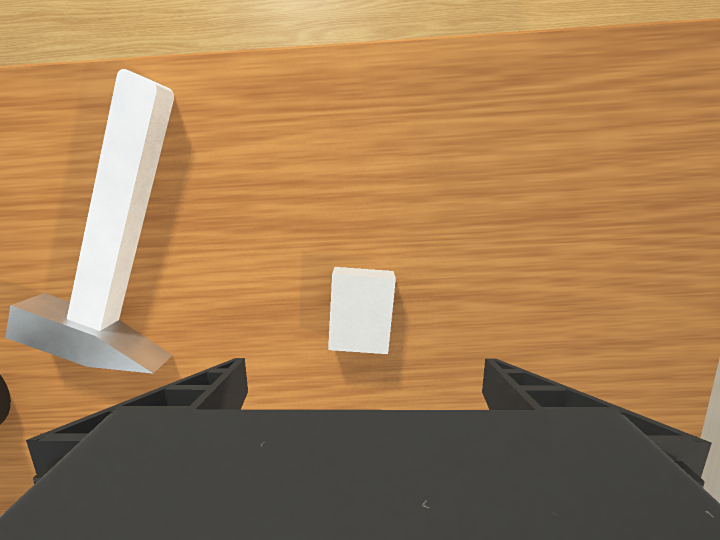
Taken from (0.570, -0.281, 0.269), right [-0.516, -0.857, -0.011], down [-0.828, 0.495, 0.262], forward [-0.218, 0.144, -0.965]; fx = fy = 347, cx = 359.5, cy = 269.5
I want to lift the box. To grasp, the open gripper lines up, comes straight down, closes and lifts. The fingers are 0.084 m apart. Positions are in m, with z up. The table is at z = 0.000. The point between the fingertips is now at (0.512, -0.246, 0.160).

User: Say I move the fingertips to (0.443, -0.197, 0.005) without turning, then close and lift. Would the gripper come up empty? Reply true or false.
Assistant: true
